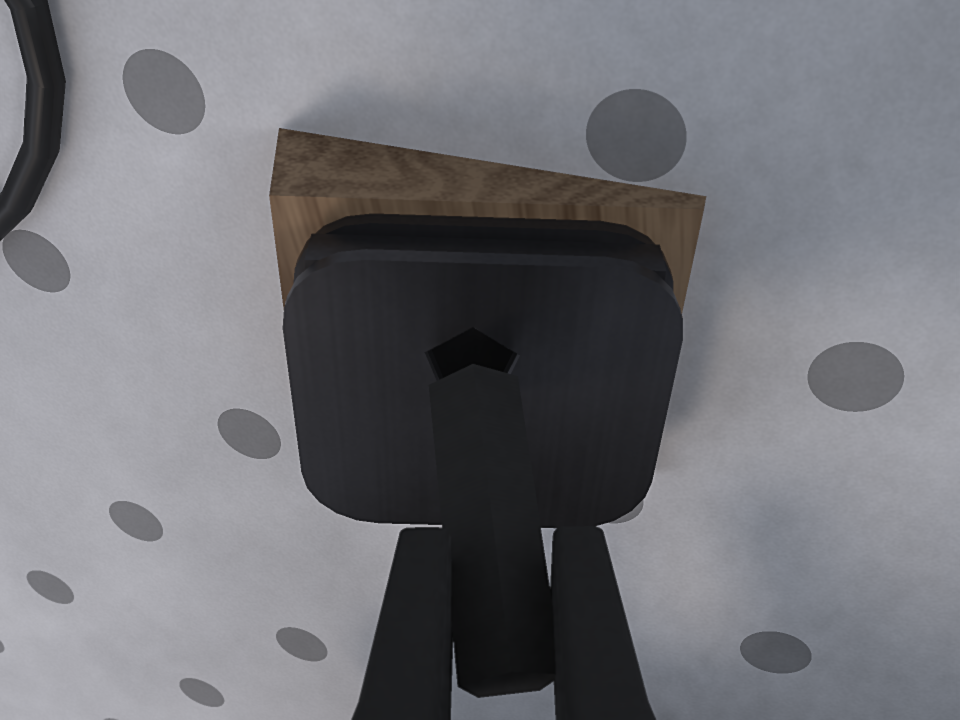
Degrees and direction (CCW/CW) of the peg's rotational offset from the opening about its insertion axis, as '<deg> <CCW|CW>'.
3.0 CCW
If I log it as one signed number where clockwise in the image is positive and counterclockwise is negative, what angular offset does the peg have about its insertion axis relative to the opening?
-3.0°
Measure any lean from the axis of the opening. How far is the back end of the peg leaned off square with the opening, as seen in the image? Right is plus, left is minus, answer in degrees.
7.3°
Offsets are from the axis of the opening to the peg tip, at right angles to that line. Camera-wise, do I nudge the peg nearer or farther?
nearer
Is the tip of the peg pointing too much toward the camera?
Yes
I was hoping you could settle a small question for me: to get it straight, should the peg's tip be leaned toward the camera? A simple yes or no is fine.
No
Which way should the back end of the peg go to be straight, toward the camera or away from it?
Toward the camera, by 18.6°.
